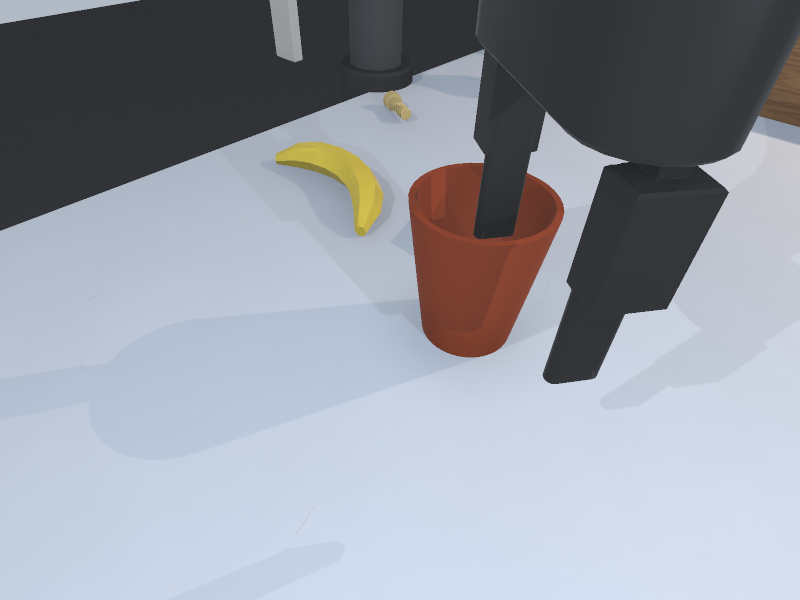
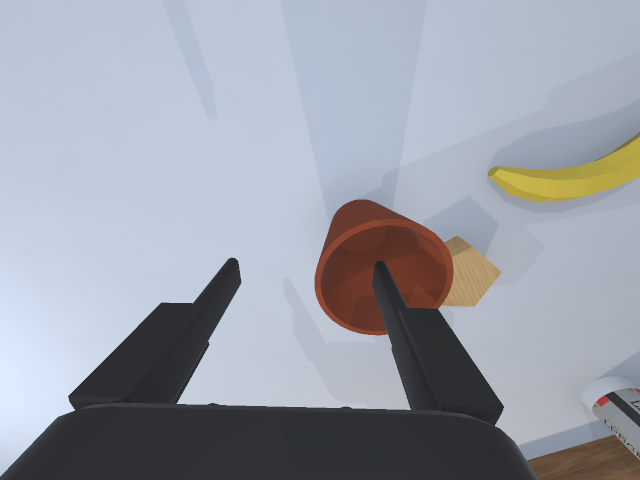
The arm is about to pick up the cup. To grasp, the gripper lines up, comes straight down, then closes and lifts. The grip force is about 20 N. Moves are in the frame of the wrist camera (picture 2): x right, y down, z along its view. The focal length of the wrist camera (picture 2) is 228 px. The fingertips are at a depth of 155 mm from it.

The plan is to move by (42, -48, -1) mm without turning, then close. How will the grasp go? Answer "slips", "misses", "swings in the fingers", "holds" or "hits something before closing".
slips

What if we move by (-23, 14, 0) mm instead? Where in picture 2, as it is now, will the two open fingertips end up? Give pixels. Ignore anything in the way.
(206, 292) and (338, 295)

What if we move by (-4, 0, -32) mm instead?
(212, 279) and (378, 282)

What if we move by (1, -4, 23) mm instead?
(252, 262) and (367, 265)

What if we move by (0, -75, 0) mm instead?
(240, 161) and (372, 163)
